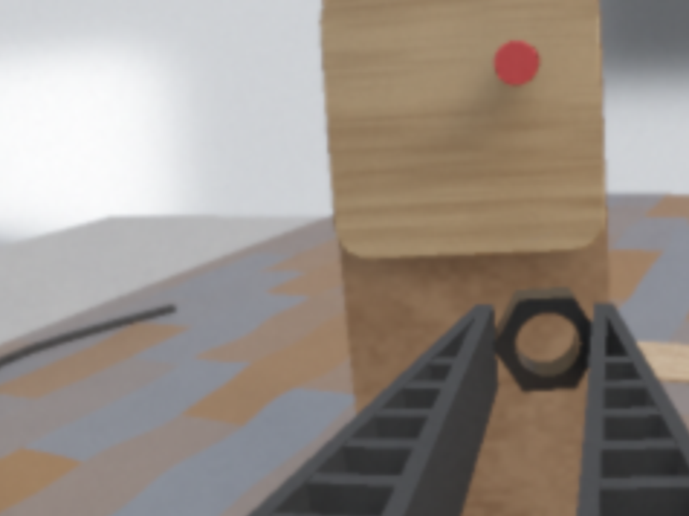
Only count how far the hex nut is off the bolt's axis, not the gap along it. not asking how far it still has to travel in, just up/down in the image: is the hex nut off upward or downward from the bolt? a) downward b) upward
a
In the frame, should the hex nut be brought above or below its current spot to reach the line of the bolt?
Above
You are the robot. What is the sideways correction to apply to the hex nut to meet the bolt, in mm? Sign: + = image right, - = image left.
-5.2 mm
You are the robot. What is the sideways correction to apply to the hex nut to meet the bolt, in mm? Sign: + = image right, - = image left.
-5.2 mm
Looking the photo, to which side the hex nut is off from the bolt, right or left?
Right
